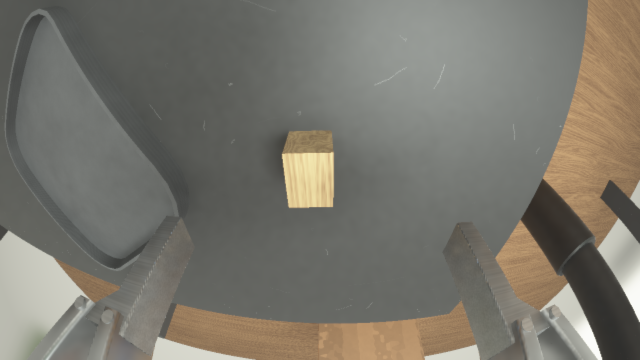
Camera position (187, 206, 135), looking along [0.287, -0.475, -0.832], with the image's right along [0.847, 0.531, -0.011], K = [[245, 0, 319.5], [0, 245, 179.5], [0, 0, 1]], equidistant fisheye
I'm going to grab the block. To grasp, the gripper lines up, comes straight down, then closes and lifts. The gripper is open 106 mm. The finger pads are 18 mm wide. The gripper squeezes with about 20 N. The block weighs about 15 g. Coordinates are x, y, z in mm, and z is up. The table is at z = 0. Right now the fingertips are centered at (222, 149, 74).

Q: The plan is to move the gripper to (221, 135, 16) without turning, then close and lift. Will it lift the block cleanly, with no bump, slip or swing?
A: Yes

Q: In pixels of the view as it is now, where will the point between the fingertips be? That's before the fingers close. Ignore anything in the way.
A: (306, 179)
